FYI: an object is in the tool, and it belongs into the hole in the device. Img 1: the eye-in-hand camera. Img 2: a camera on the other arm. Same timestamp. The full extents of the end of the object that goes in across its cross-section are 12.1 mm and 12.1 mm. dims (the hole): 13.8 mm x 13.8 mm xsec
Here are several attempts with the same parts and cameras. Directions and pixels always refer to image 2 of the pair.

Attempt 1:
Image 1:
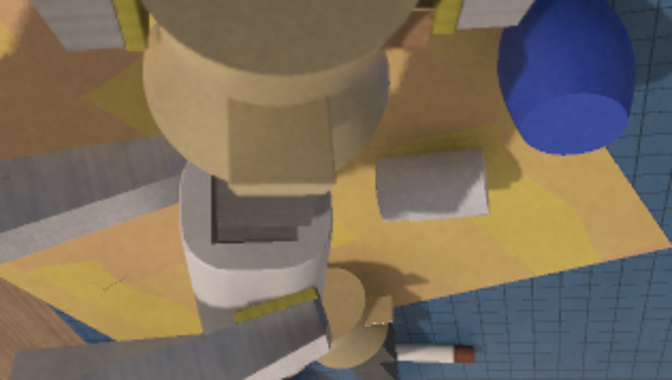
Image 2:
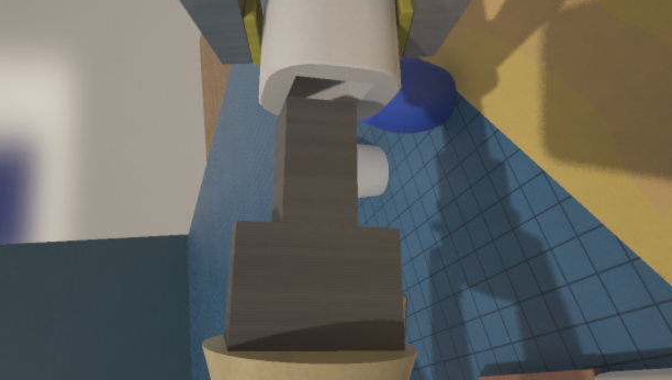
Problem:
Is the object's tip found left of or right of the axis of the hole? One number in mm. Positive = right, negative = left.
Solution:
-2
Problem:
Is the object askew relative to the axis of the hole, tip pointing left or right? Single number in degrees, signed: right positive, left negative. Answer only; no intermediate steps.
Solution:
0.7
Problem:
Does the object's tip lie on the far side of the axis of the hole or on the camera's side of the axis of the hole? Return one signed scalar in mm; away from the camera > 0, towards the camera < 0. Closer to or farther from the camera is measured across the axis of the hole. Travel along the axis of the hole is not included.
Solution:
0
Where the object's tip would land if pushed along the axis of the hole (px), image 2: [314, 95]

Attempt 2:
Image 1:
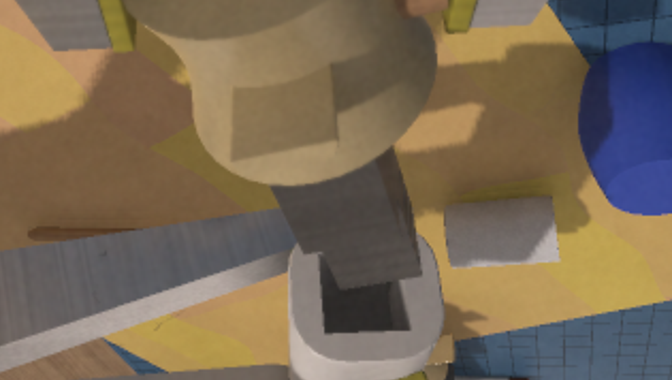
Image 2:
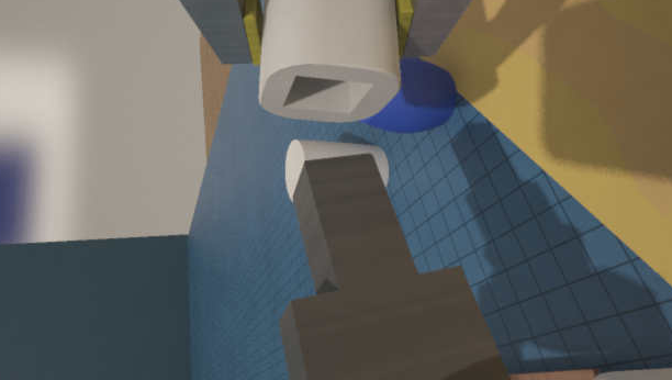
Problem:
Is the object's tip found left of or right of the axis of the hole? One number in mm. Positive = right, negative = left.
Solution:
1
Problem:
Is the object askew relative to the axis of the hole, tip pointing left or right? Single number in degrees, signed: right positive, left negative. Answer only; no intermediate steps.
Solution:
-15.1
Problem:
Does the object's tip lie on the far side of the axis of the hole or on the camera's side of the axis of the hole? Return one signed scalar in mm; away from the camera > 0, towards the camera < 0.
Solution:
1
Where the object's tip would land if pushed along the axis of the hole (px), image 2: [329, 99]

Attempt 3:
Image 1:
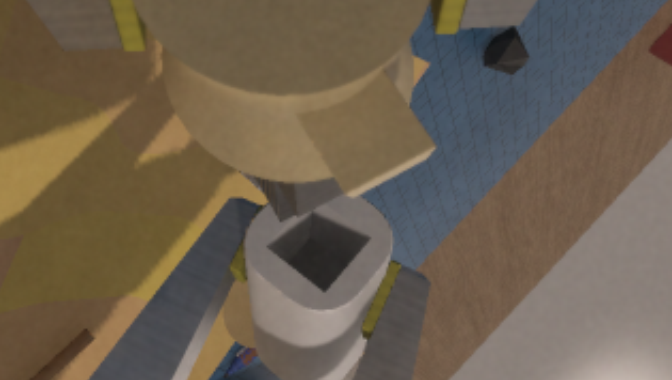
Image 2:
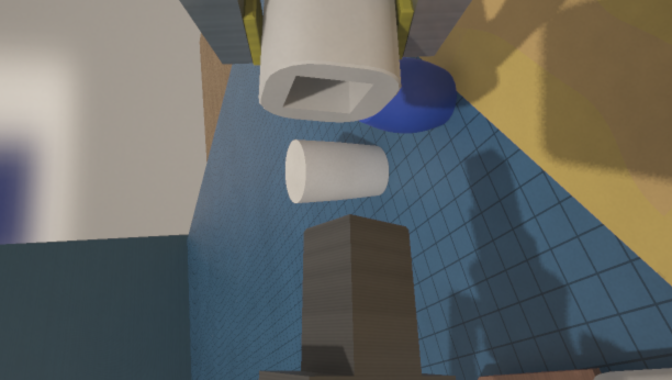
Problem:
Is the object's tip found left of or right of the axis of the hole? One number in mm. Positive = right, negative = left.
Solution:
5
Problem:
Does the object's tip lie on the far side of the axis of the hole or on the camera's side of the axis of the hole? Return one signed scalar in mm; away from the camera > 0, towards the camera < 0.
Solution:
0
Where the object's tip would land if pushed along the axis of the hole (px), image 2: [351, 95]

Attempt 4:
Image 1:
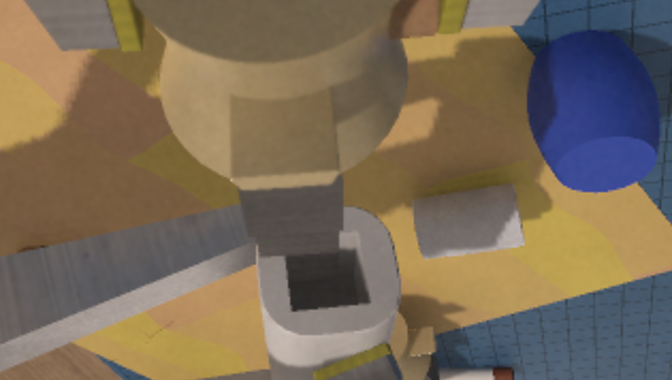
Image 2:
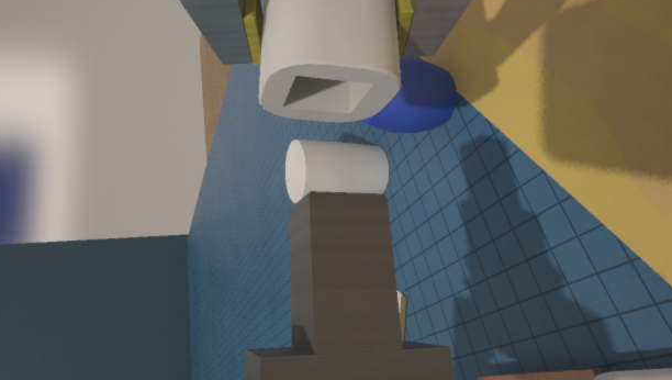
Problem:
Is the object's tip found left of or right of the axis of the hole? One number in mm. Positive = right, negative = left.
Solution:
1
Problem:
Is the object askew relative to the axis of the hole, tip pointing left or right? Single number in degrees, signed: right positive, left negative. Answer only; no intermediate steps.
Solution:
-2.7
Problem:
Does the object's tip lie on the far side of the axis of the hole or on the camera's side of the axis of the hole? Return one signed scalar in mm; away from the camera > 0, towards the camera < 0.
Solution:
-4
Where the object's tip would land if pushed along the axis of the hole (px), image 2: [333, 85]
